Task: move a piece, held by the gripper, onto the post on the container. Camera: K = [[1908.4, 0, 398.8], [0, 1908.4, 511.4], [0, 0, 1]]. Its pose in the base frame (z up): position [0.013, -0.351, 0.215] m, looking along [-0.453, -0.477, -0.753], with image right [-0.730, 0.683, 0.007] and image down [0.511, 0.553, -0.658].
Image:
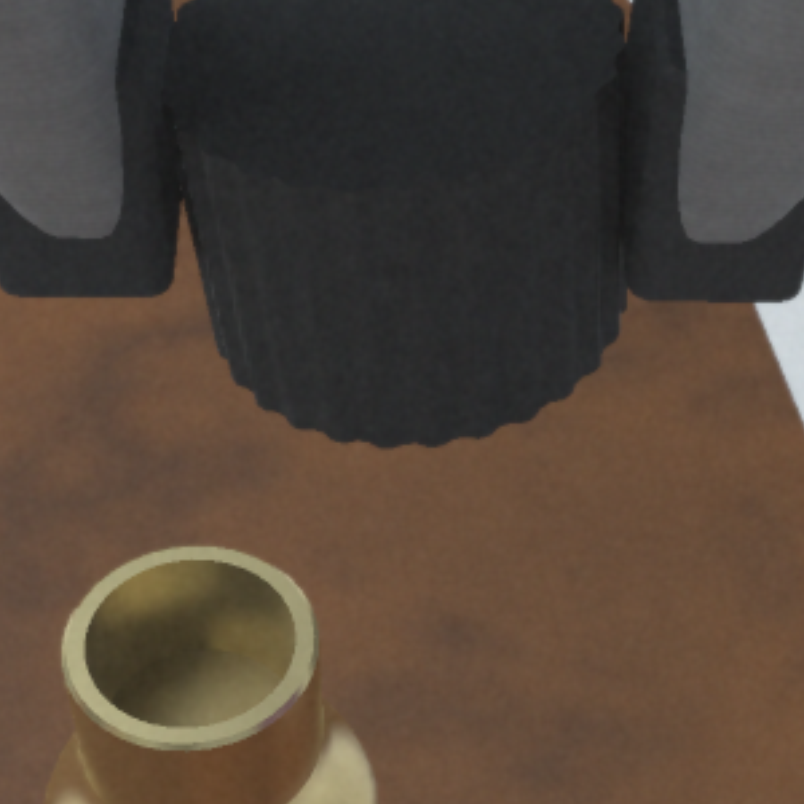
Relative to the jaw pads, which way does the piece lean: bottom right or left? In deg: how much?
Right, 6°
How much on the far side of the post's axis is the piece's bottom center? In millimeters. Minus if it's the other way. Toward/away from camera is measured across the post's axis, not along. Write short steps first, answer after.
Bottom at (418,297), post at (190,640)
Gap along the axis ≈ 27.4 mm
Pushed straight on, it lands at (413,586)
Its miss has a component of 42.3 px farther from the camera
Scale that way ≈ 11.34 px/mm
Offset = 42.3 / 11.34 = 3.7 mm
=> 3.7
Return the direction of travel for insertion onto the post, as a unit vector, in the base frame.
[0.00, 0.00, -1.00]
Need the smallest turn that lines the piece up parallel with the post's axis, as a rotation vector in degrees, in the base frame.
[-4, -4, 0]
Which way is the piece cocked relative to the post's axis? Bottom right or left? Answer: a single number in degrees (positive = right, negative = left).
6
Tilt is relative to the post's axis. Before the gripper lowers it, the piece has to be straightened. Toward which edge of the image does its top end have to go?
Right
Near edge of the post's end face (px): (190,747)
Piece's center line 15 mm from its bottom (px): (394,89)
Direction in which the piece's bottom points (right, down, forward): [0.09, 0.66, 0.75]
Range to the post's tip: 13.2 cm
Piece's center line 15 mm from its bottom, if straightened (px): (422,89)
